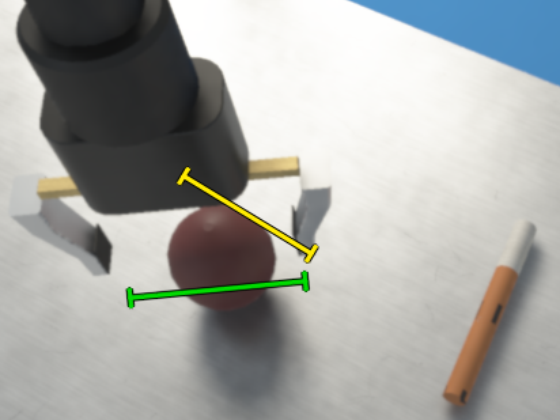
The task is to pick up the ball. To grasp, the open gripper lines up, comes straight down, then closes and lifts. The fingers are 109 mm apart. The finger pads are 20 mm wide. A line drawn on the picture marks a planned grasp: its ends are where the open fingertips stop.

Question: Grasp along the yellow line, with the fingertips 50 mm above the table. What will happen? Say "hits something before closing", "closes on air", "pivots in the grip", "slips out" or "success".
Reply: slips out
